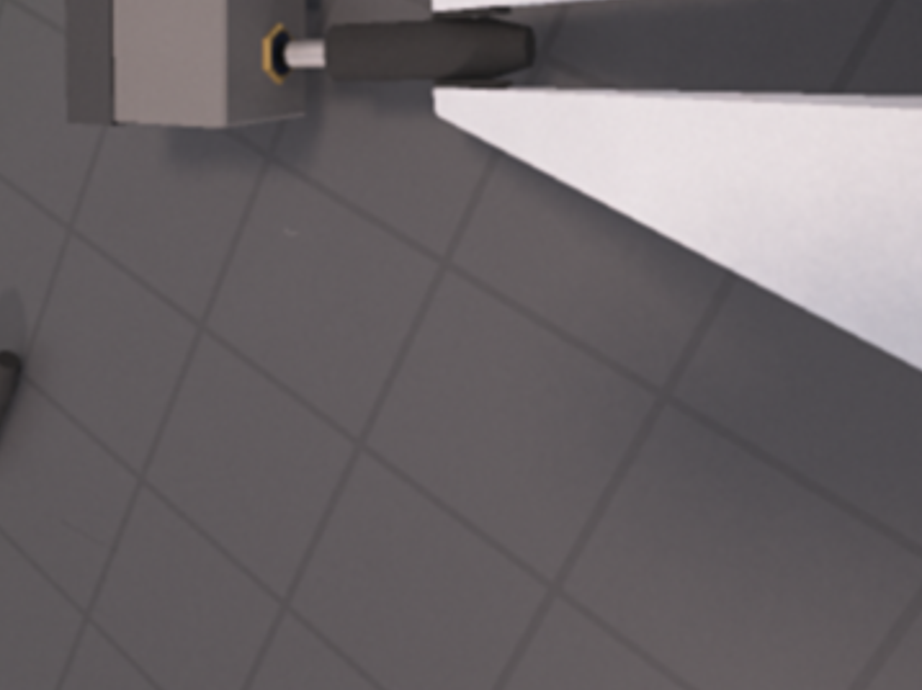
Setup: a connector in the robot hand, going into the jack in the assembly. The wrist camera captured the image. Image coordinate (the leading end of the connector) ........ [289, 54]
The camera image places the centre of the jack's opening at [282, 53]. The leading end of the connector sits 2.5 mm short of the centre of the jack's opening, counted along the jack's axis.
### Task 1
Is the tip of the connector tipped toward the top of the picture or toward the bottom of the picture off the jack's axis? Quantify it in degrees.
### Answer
down, 2°

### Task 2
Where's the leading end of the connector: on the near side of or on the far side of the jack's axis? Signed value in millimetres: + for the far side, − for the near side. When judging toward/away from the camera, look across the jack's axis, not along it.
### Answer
-1

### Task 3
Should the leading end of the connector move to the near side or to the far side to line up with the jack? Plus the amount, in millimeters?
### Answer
far side, 1 mm

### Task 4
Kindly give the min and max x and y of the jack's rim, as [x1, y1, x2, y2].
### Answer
[275, 39, 289, 67]

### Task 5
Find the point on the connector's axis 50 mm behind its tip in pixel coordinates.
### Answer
[528, 46]

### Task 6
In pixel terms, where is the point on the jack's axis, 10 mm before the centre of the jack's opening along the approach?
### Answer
[324, 54]

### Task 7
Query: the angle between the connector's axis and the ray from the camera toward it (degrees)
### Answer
60°

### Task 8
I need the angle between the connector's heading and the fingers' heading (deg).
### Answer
32°

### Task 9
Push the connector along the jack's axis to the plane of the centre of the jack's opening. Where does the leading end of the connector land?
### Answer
[279, 54]

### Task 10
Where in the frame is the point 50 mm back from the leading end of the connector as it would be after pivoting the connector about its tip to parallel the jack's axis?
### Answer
[527, 56]

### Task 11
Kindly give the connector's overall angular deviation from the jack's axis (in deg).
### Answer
2°
